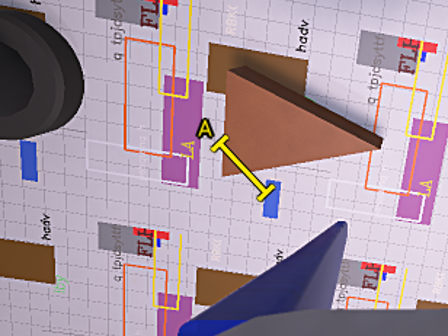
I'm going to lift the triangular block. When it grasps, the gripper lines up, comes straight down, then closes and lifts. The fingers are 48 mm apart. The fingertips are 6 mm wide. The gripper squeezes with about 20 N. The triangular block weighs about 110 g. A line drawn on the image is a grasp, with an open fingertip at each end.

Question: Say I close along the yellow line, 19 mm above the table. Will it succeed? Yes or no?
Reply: No
